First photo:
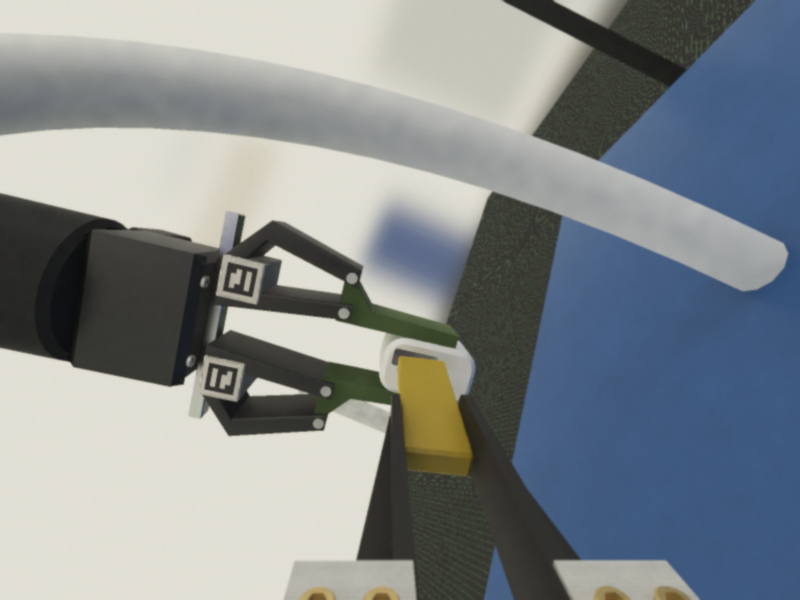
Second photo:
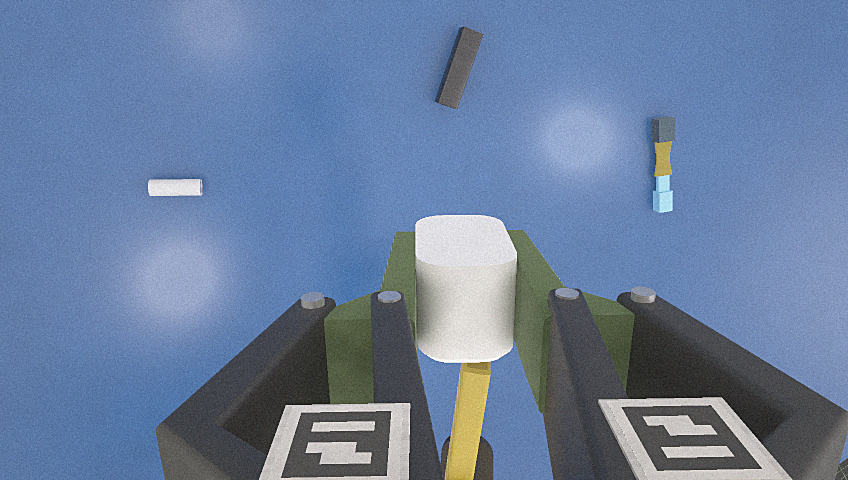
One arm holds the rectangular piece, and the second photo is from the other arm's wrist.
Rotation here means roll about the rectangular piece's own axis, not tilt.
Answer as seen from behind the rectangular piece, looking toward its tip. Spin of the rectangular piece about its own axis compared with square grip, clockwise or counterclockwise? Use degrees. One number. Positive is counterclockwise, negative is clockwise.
-6
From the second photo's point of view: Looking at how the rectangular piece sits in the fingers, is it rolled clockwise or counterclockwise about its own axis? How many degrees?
counterclockwise, 6°
